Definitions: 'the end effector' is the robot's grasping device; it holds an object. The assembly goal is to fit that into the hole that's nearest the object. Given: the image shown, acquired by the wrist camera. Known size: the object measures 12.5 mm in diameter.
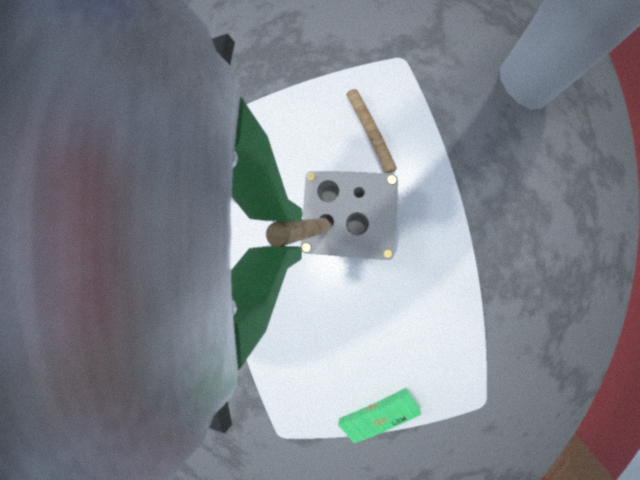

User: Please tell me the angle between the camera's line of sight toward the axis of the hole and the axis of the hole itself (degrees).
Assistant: 10 degrees

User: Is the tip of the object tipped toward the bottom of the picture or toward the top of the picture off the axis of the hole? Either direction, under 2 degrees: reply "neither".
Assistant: Up

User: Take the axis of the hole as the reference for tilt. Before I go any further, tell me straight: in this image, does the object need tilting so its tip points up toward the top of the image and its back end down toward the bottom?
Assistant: No

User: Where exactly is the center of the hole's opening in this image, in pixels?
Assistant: (326, 221)

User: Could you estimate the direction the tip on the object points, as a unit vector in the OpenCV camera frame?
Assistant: [0.26, -0.10, 0.96]

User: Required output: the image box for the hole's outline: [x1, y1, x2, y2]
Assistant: [318, 213, 334, 230]

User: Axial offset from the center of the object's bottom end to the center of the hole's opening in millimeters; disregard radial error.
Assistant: Unclear from nearly end-on: roughly 0 to 11 mm. A look from the side would settle it.

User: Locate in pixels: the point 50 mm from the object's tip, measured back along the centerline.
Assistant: (302, 229)

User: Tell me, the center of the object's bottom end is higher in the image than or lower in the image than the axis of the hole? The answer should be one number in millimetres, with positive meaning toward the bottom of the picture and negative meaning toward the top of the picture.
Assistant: +3.2

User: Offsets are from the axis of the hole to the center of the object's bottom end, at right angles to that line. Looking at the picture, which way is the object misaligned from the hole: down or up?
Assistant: Down

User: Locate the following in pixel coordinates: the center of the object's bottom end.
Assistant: (322, 225)

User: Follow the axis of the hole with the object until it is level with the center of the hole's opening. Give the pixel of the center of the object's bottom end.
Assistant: (322, 225)

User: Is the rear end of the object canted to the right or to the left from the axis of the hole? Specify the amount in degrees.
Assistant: Left, 4 degrees

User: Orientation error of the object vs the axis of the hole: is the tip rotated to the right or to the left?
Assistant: Right

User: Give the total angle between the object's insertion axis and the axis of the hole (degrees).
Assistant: 6 degrees
